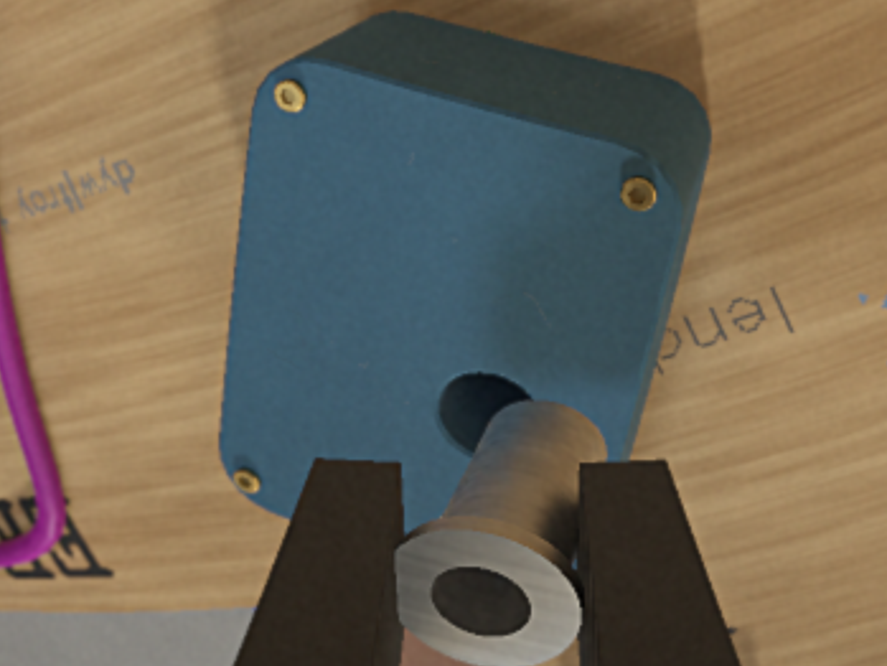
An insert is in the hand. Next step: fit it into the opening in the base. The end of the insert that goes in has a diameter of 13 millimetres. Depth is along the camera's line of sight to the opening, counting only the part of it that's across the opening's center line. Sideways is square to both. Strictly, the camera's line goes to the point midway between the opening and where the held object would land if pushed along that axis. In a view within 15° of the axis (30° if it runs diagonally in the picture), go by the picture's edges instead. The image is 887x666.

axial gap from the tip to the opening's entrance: 18.6 mm
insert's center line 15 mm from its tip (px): (509, 535)
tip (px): (545, 449)

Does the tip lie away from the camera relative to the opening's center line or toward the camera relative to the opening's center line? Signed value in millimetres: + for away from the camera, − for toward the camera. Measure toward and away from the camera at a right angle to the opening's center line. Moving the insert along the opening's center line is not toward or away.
-13.8

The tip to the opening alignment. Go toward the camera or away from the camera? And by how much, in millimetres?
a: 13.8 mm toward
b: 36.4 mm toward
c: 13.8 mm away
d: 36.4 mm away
c
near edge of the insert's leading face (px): (569, 407)

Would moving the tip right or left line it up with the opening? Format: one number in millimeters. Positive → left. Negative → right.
7.5

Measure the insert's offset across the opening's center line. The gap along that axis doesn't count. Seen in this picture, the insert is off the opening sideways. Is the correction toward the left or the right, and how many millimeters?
Toward the left, 7.5 mm
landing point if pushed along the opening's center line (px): (586, 365)

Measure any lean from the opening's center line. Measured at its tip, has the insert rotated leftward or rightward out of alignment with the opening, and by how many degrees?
Leftward, 3°
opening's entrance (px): (487, 418)
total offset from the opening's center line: 15.7 mm
